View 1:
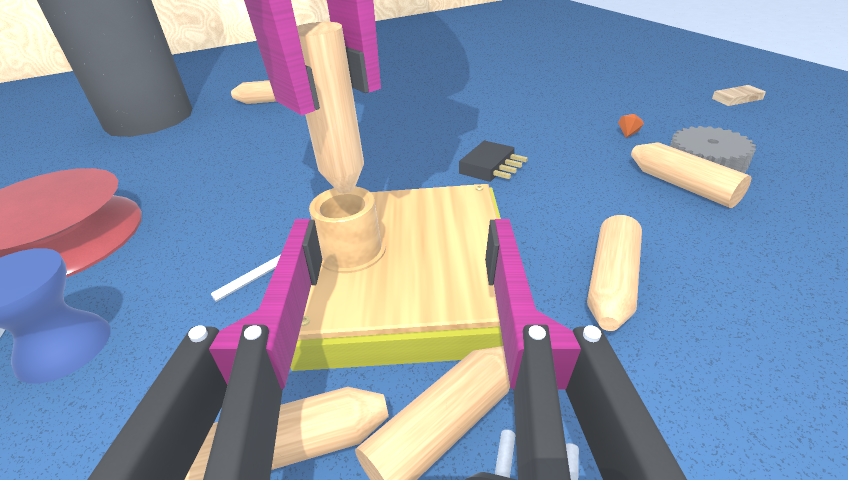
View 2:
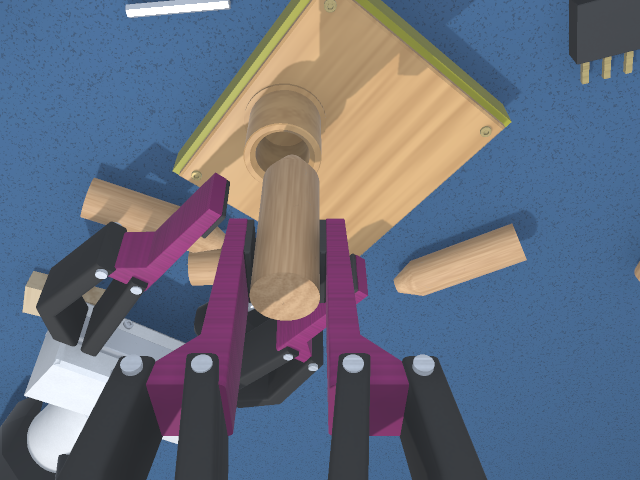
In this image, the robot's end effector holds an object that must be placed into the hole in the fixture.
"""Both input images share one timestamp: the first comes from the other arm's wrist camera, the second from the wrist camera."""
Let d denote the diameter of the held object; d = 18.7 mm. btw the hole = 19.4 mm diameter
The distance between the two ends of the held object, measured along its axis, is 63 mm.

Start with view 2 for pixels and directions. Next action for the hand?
Shift the object 3.5 mm left and 1.3 mm away from the camera. Then push it straight in.
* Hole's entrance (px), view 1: (341,202)
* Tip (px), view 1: (345,188)
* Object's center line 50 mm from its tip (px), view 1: (322,68)
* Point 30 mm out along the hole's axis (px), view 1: (328,136)
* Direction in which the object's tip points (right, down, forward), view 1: [0.06, 0.79, 0.62]
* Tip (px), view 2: (292,163)
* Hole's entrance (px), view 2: (282,158)
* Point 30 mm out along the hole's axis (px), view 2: (278,210)
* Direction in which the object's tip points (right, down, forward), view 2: [0.00, -0.67, 0.75]
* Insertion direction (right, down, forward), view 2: [0.00, -0.66, 0.75]
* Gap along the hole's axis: 4.9 mm
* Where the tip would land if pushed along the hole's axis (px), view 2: (292,156)
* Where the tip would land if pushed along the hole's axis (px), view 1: (347,198)
